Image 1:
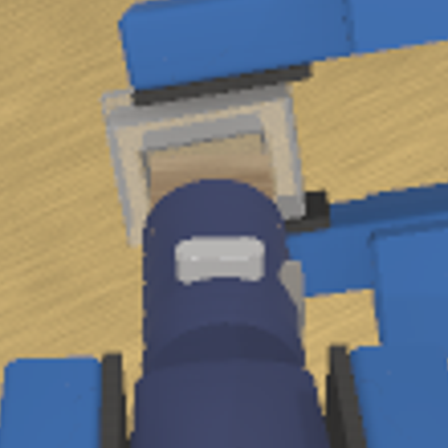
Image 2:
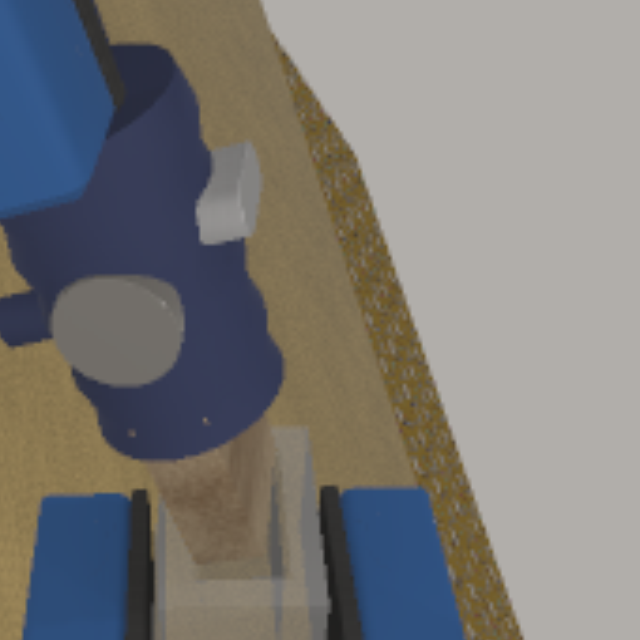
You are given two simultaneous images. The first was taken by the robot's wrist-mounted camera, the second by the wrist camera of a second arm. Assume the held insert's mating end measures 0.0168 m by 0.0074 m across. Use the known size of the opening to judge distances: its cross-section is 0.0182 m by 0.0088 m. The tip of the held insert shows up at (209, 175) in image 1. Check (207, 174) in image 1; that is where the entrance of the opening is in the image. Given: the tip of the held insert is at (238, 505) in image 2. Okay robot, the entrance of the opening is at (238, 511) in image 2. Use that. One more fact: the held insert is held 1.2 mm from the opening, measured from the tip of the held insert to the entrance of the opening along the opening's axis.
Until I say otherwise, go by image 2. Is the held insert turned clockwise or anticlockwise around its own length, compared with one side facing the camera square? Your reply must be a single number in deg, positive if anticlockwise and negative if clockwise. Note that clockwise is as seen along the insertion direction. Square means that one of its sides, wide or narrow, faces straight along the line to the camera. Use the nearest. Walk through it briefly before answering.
Across its tip, its midline runs from (208, 509) to (270, 500)
Square to the camera, that would run from (209, 517) to (268, 492)
So it's rolled about 22° clockwise
Answer: -22

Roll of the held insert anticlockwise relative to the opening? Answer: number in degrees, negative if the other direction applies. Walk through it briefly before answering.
Across its tip, its midline runs from (208, 509) to (270, 500)
Matched to the opening, that would run from (208, 512) to (270, 497)
So it's rolled about 8° clockwise
Answer: -8

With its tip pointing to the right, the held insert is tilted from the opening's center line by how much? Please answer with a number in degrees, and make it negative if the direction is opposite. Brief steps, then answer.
Tip at (238, 505)
30 mm back along its center line: (138, 269)
If it were straight, that would be at (243, 261)
The difference has a component of 105.0 px to the left
At about 11.55 px/mm, that's 105.0 / 11.55 = 9.1 mm
Its back end leans asin(9.1 / 30) = 18° that way, so its tip points to the right
Answer: 18

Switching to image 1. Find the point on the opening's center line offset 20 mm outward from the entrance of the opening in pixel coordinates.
(211, 211)

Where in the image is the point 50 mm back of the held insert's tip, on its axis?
(226, 409)

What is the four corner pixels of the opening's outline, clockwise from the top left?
(140, 155), (264, 133), (273, 192), (152, 214)

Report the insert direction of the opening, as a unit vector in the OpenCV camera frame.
[-0.03, -0.45, 0.89]

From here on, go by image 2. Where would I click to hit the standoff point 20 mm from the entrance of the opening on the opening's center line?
(241, 364)

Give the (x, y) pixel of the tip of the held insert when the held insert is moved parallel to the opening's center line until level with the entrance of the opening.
(238, 512)

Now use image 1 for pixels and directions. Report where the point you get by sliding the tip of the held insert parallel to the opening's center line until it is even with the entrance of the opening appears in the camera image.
(209, 174)
